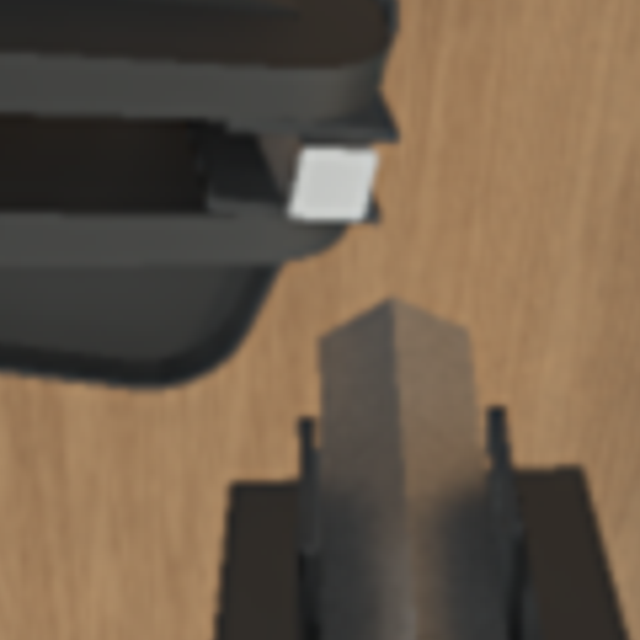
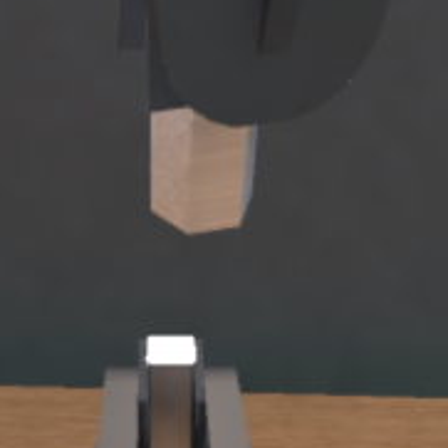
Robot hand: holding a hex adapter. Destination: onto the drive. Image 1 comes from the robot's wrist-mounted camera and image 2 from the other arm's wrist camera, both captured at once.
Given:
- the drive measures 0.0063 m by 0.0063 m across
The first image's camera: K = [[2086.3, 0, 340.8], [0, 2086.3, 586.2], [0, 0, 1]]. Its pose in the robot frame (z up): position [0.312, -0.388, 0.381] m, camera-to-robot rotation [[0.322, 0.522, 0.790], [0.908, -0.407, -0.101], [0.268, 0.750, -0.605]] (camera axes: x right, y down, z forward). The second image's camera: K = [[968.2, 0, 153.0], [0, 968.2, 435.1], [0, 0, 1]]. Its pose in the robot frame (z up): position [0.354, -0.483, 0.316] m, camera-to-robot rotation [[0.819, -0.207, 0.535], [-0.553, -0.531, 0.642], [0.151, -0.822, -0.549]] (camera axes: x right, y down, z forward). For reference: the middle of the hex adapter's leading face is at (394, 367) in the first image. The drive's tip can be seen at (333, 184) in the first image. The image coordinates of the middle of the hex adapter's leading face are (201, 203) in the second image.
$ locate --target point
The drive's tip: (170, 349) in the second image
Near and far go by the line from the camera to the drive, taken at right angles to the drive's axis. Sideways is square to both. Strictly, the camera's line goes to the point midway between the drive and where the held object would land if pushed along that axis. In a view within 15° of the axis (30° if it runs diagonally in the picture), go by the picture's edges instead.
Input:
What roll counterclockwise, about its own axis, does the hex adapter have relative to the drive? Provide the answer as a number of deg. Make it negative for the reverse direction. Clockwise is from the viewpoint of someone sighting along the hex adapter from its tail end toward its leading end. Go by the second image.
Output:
14

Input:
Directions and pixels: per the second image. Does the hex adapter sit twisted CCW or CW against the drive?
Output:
It sits twisted 14° CCW.

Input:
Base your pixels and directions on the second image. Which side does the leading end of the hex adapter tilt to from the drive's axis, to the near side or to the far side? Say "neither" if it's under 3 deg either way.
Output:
Far side

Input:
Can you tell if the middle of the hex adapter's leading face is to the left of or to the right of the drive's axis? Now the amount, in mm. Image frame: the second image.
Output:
Right, 3.6 mm

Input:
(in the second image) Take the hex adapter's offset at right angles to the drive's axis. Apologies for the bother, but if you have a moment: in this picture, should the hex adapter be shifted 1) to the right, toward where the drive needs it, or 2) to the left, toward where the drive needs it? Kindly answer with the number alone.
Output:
2

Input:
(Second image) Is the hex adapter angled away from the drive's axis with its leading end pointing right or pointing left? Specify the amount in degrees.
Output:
Left, 1 deg
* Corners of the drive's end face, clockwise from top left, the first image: (304, 148), (378, 152), (362, 220), (289, 216)
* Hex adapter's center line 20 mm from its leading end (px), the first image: (406, 527)
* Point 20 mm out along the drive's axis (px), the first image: (397, 318)
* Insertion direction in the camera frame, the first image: [-0.24, -0.64, 0.73]
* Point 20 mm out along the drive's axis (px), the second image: (172, 214)
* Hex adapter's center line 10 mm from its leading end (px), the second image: (204, 133)
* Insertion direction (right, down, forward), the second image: [0.00, 0.80, 0.61]
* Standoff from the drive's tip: 21.4 mm
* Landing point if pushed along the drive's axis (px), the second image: (196, 348)
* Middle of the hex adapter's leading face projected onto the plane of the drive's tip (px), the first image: (327, 222)
